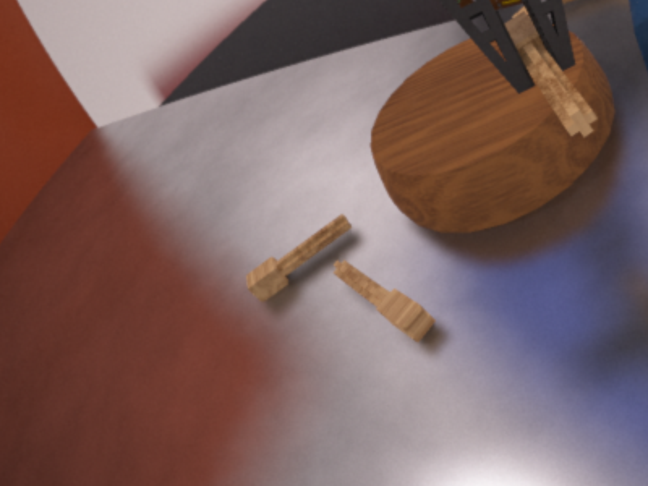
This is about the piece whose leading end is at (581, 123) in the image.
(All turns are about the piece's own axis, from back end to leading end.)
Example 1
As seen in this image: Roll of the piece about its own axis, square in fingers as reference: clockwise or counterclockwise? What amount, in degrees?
7.7 deg counterclockwise
